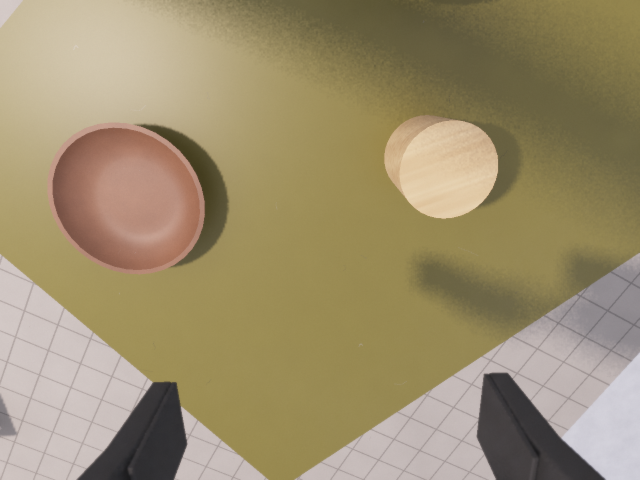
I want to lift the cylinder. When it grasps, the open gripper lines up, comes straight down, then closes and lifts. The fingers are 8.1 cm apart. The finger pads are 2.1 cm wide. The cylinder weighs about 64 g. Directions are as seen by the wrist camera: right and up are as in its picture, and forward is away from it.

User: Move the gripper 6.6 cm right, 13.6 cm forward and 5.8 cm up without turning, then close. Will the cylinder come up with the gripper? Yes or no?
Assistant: No
